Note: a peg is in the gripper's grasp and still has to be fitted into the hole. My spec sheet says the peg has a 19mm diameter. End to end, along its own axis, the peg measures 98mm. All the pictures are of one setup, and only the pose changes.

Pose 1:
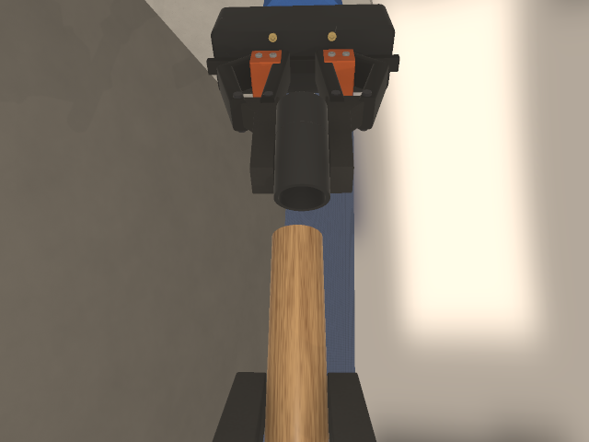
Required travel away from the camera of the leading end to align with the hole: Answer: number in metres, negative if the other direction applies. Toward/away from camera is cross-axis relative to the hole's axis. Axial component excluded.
+0.0041

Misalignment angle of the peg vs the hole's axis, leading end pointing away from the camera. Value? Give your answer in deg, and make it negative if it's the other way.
+5.9

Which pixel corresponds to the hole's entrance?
(301, 198)

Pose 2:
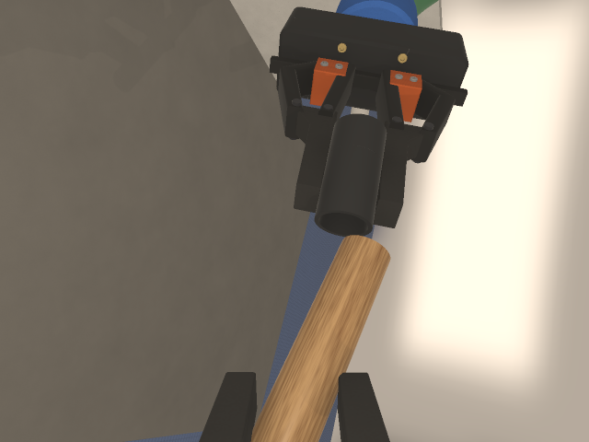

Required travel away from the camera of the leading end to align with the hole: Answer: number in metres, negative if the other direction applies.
+0.0027

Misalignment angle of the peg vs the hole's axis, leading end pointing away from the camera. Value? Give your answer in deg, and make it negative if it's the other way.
+7.8

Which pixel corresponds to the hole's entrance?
(343, 224)

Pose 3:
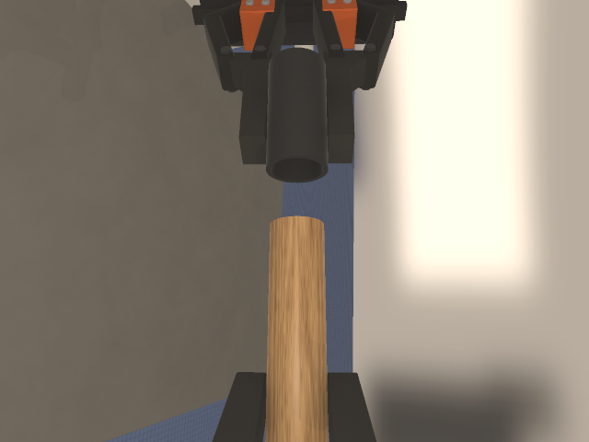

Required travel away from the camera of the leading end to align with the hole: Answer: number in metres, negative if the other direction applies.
0.0000

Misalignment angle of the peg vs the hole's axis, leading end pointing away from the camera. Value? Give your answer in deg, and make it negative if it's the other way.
0.0

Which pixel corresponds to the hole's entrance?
(297, 170)

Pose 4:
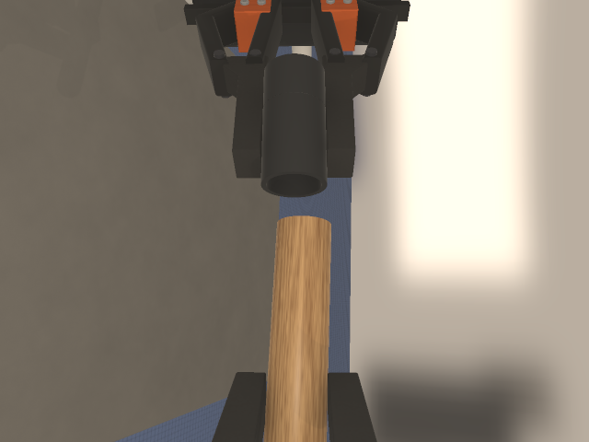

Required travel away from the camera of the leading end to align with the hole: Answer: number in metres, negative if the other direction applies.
-0.0061

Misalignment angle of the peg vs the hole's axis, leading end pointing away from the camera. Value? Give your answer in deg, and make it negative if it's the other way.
-0.1

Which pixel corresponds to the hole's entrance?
(294, 185)

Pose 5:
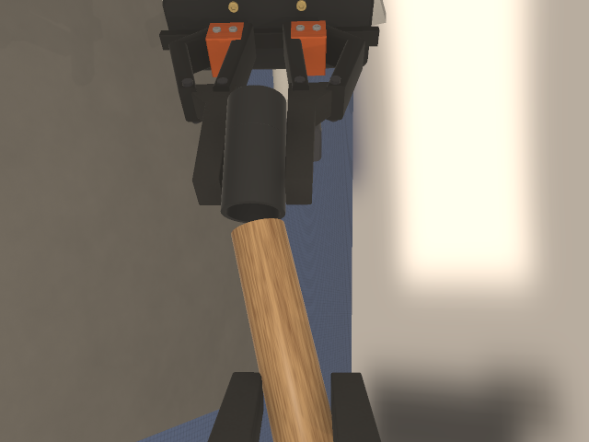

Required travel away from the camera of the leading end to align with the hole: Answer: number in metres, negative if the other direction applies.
+0.0004

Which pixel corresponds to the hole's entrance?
(253, 213)

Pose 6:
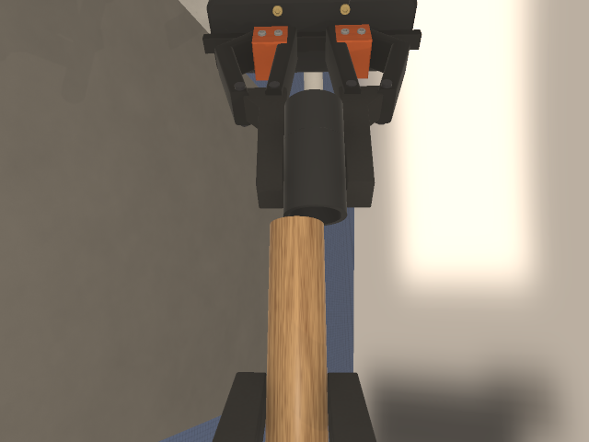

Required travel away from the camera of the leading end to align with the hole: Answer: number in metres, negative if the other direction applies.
+0.0020

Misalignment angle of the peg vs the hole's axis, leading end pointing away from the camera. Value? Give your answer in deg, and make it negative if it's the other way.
+0.1

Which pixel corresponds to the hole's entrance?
(315, 216)

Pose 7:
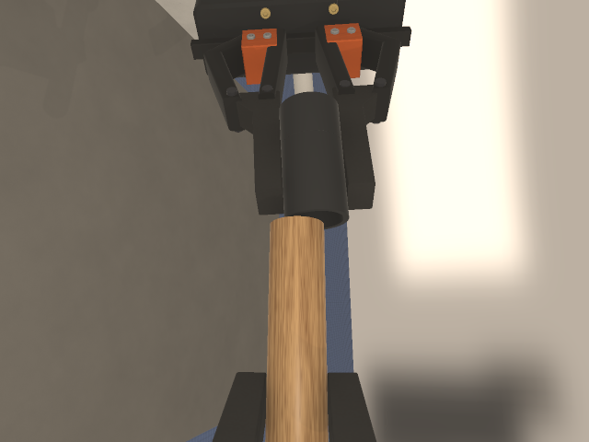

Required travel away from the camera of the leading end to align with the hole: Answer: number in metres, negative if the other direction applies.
+0.0005

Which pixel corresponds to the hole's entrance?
(316, 220)

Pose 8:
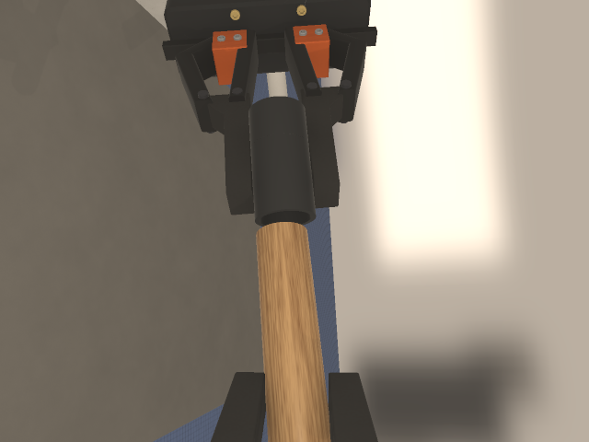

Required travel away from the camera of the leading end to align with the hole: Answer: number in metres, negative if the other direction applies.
+0.0002

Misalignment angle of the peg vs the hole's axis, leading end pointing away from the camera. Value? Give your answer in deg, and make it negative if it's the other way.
+10.1

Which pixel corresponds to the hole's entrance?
(285, 219)
